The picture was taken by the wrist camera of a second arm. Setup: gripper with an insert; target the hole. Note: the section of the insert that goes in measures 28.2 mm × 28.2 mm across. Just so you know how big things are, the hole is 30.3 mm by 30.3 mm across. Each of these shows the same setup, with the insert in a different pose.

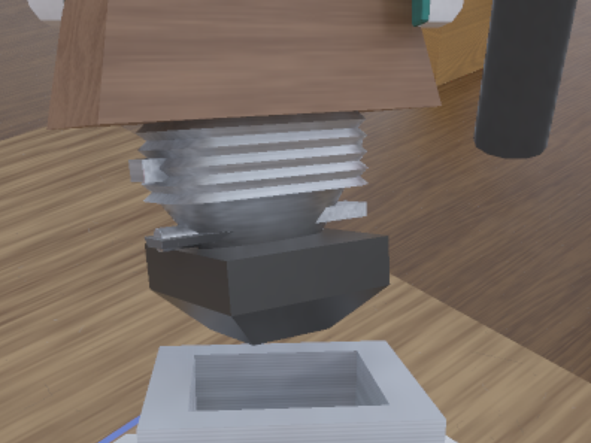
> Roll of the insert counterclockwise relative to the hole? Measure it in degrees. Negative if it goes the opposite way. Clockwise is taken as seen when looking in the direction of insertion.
28
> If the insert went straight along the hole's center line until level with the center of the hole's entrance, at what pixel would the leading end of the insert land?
(269, 378)
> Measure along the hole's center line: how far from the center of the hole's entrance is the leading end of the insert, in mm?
8.5 mm

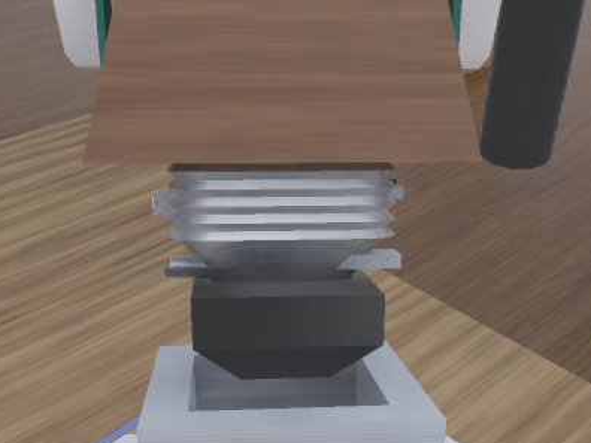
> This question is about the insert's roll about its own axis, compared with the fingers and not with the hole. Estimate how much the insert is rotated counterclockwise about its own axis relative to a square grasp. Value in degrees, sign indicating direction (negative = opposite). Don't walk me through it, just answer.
0
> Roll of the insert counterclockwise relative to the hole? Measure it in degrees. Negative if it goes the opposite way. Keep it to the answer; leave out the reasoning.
0
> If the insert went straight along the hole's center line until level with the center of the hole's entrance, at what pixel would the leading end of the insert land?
(282, 377)
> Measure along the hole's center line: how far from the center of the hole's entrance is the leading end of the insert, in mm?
2.1 mm

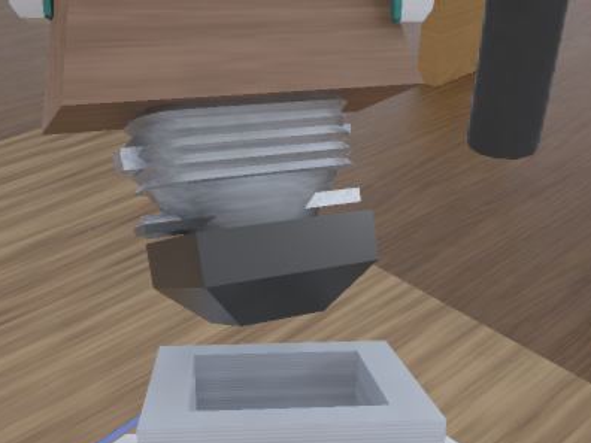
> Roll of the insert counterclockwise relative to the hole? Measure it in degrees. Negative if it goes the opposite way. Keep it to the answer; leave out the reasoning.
20
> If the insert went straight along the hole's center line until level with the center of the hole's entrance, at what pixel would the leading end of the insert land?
(266, 377)
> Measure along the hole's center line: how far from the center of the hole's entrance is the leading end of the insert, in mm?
10.3 mm

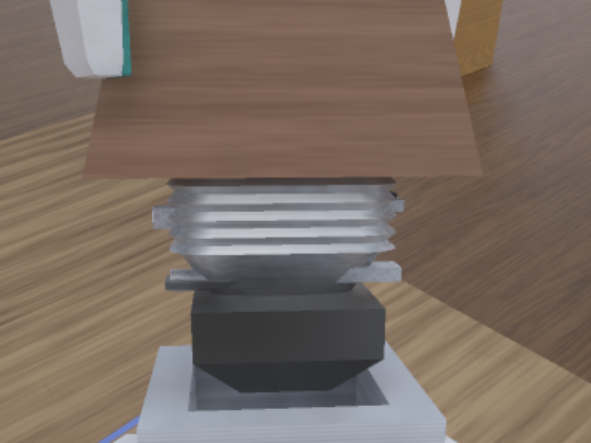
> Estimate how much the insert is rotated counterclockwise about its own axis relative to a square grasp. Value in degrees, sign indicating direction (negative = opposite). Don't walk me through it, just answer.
-28
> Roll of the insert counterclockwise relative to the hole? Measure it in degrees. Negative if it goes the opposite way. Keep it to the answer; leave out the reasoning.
0
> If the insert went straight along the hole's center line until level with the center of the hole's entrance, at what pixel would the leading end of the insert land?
(282, 378)
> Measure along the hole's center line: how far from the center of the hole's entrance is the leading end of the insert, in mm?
0.2 mm

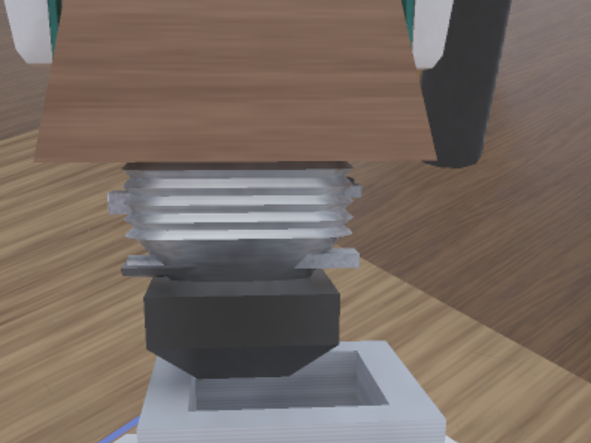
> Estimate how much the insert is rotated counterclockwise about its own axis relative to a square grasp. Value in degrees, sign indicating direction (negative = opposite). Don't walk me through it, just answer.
-5
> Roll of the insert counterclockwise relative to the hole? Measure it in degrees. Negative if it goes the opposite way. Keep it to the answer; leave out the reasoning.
0
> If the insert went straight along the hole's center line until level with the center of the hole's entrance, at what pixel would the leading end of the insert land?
(242, 378)
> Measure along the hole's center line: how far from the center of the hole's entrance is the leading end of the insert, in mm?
2.3 mm

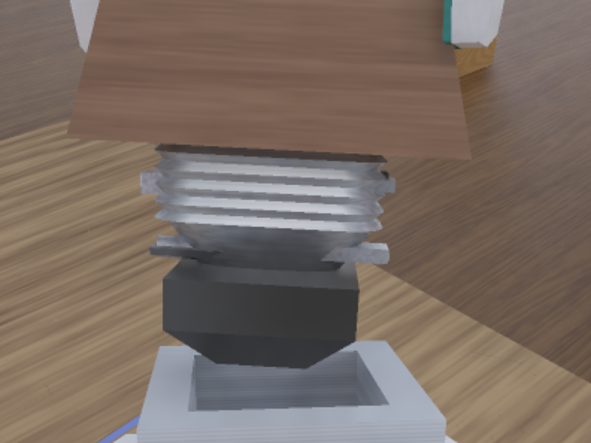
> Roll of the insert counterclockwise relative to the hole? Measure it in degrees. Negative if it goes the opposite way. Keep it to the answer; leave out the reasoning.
-7
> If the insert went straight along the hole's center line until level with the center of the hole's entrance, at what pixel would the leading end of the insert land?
(264, 378)
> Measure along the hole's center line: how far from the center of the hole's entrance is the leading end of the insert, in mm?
4.3 mm

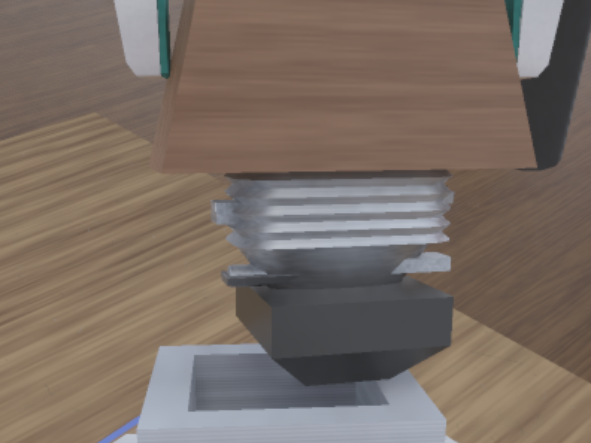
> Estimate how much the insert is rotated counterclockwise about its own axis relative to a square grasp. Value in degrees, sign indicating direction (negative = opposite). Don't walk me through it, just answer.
10
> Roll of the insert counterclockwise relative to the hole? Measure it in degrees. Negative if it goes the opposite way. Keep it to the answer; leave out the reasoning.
10
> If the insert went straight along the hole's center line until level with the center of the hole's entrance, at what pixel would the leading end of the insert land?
(335, 375)
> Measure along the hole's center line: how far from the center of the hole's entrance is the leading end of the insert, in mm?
1.0 mm

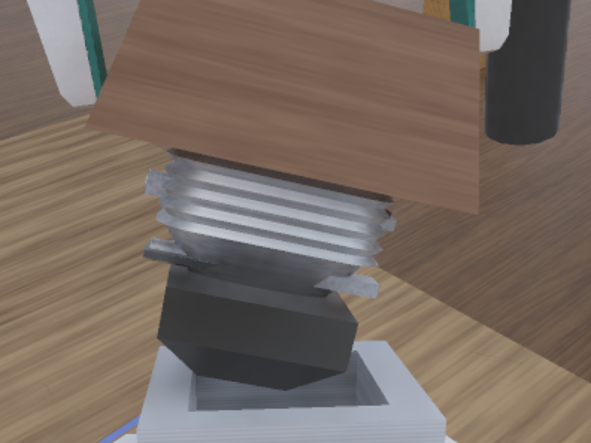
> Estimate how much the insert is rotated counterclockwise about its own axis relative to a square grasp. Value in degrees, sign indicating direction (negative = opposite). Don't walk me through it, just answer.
1
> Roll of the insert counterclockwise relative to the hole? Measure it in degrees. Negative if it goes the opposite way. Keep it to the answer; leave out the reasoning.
1
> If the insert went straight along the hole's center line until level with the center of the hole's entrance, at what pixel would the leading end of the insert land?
(240, 379)
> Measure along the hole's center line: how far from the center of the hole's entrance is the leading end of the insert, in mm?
1.9 mm
